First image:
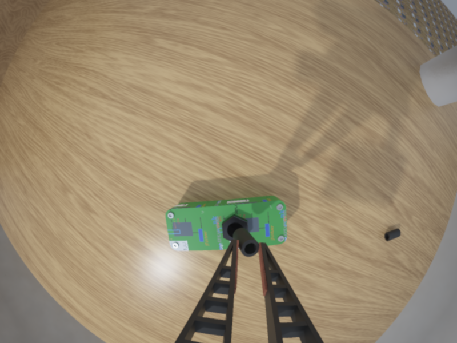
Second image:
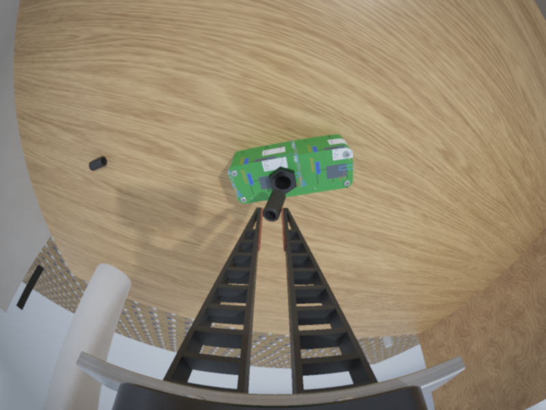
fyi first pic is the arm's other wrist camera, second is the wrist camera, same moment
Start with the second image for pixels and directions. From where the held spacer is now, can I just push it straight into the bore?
No. Swing the held spacer's back end 14 deg right, pivoting on its leading end. Shift the held spacer 4.0 mm right and 1.4 mm towards the camera. Then guide it straight in.
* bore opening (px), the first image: (235, 230)
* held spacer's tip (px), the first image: (241, 235)
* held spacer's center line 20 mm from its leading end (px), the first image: (249, 247)
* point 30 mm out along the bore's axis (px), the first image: (234, 245)
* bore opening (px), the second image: (283, 182)
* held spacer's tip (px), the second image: (278, 196)
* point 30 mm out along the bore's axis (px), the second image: (284, 207)
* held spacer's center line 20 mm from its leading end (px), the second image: (271, 213)
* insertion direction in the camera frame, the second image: [0.00, -0.63, 0.78]
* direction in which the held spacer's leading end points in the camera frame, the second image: [0.25, -0.61, 0.75]
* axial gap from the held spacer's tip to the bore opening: 14.9 mm
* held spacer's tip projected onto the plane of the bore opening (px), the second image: (277, 184)
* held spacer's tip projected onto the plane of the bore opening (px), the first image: (240, 228)
